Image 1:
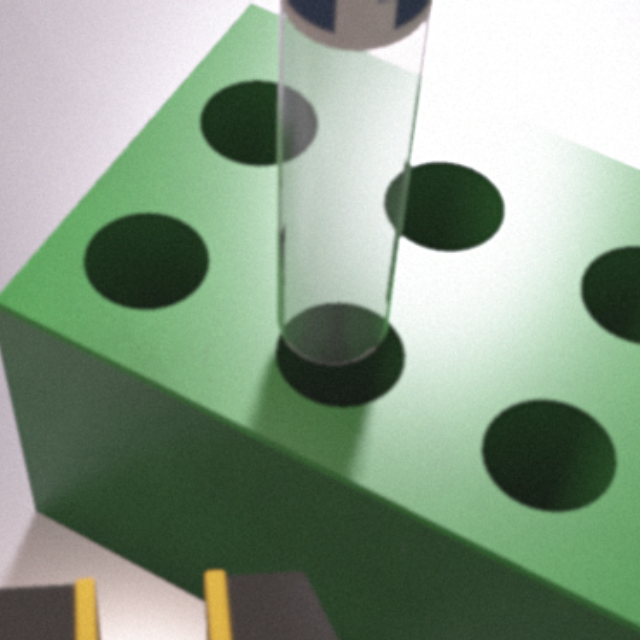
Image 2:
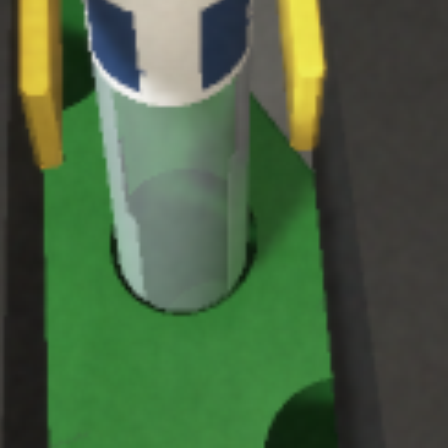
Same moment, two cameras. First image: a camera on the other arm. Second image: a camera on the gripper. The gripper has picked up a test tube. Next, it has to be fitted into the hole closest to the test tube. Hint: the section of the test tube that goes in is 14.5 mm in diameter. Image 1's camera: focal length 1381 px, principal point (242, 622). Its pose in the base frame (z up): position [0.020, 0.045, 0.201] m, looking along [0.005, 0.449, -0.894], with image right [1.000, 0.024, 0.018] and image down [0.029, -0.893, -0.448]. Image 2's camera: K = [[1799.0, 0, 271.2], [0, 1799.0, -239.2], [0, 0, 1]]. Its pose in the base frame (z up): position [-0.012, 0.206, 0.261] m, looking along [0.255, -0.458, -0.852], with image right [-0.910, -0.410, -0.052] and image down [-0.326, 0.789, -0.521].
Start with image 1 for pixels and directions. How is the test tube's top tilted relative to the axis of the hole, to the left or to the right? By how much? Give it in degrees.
left, 1°

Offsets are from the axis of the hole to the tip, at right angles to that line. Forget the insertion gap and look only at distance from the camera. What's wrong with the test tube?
Too far from the camera.

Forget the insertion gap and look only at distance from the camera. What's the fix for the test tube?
Move it toward the camera.

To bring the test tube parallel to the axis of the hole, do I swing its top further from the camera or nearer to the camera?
further

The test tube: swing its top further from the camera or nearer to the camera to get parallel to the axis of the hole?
further

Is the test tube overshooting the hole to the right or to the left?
left
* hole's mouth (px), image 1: (340, 353)
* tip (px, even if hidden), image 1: (332, 319)
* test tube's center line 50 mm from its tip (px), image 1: (354, 25)
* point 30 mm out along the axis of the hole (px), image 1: (362, 187)
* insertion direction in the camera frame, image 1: [-0.02, 0.45, 0.89]
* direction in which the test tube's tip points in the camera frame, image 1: [0.02, 0.36, 0.93]
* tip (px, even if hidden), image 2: (182, 251)
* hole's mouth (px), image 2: (183, 240)
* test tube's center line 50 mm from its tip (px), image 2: (171, 52)
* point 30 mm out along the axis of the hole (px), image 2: (156, 154)
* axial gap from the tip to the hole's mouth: 4.3 mm
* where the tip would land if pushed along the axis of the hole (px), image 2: (186, 261)
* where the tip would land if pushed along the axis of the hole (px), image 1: (330, 340)
